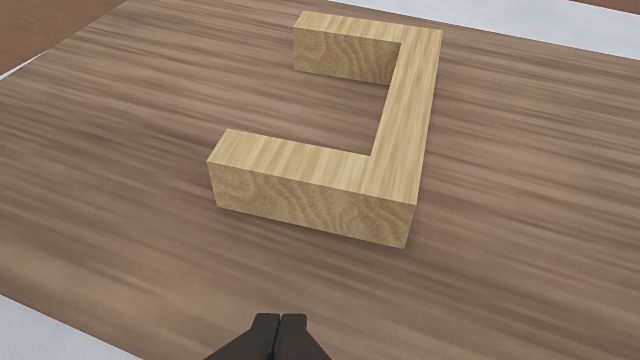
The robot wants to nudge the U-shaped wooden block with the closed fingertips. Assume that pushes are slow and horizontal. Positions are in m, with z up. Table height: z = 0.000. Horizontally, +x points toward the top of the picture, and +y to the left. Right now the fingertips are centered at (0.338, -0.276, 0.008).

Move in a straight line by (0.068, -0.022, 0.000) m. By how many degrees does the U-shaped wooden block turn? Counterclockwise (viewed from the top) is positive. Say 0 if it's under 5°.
0

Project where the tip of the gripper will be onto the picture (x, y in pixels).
(346, 168)

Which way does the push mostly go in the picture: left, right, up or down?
up

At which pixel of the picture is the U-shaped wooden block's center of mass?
(365, 111)
